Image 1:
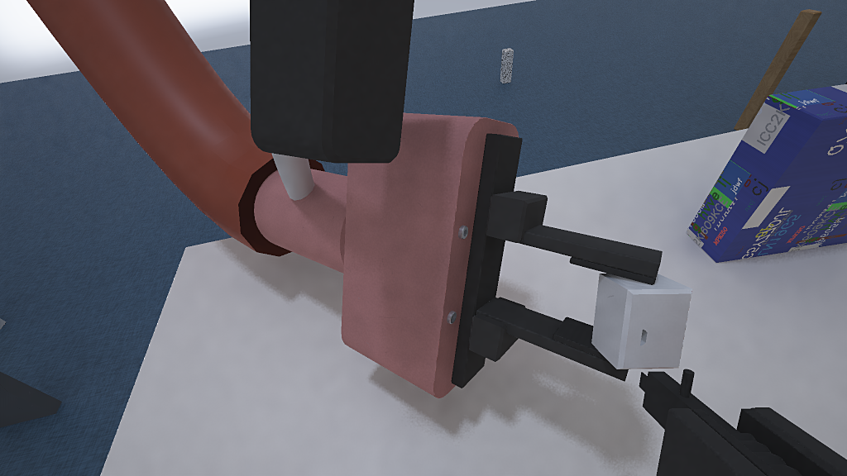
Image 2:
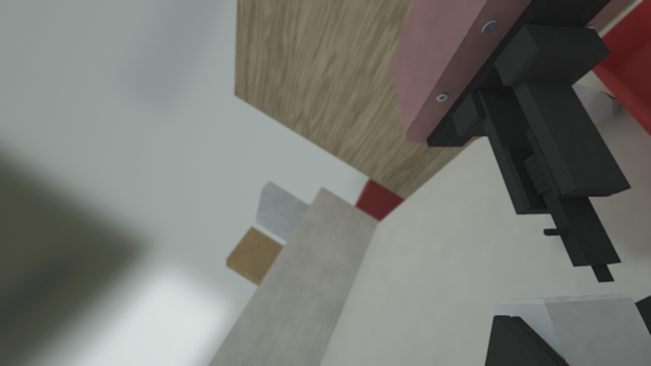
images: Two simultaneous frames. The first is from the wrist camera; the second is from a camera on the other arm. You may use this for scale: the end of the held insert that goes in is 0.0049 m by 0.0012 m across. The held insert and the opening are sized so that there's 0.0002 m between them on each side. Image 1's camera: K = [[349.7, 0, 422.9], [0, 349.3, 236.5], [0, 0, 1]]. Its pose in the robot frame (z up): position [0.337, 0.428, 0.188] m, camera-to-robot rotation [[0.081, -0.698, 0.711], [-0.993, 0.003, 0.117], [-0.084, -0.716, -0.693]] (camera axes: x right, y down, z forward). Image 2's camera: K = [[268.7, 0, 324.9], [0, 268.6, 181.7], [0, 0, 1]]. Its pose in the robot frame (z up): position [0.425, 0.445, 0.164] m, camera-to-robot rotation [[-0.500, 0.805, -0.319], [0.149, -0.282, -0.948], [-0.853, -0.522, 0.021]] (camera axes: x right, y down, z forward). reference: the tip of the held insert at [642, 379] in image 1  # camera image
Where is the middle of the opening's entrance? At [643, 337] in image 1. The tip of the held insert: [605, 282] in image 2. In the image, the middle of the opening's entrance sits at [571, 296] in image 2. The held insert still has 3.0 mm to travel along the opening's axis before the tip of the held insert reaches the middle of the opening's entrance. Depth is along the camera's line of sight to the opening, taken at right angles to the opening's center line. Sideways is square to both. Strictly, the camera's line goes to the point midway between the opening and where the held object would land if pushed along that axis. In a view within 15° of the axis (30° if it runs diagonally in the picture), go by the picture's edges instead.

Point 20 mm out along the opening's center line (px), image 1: [700, 379]
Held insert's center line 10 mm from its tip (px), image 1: [667, 402]
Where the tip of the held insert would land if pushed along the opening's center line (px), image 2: [610, 293]
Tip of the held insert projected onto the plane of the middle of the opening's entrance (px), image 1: [635, 372]
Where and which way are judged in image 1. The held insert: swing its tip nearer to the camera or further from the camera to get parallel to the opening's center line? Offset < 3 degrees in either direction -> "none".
none
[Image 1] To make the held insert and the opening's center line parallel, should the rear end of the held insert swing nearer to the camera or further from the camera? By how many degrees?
0 degrees
